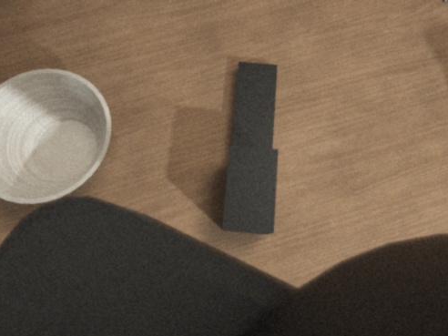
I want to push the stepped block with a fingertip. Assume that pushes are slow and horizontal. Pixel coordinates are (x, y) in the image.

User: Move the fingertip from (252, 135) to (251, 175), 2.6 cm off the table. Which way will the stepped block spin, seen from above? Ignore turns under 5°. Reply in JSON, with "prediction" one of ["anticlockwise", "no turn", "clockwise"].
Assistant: {"prediction": "no turn"}
